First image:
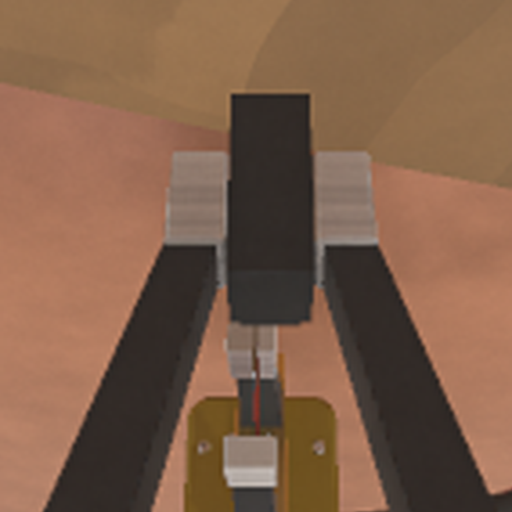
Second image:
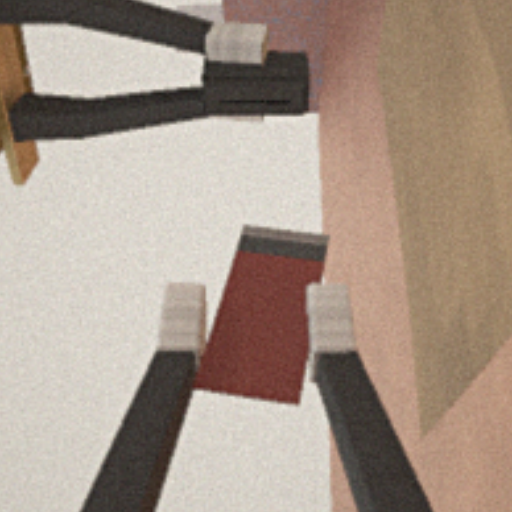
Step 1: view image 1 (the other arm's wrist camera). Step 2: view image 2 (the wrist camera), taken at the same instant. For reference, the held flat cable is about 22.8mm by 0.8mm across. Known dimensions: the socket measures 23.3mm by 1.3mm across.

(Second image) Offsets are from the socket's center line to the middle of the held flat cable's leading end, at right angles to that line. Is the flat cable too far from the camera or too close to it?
Too far from the camera, by 4 mm.
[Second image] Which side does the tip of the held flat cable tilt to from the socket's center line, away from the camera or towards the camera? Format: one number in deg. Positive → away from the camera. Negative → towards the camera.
1
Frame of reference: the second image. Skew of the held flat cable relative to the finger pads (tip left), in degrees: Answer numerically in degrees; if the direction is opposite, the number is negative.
-11
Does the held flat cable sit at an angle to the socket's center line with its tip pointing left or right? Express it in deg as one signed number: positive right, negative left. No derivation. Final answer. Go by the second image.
11
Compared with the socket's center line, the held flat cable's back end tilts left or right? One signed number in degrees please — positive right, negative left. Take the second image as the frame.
-11
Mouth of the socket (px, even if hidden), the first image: (270, 247)
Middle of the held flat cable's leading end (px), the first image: (255, 332)
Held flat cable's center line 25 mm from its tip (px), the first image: (257, 384)
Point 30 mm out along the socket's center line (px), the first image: (270, 314)
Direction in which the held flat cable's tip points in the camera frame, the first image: [0.00, -0.80, -0.60]
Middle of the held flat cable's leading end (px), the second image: (286, 230)
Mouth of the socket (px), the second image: (255, 102)
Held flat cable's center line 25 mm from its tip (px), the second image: (269, 300)
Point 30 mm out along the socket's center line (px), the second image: (254, 155)
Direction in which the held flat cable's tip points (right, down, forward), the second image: [0.17, -0.63, 0.76]
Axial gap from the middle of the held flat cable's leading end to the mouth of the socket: 58 mm
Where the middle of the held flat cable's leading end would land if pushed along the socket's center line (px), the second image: (281, 112)
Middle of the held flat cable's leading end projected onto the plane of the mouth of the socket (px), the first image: (251, 209)
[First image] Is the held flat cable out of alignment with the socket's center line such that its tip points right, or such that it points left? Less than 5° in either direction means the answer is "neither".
neither
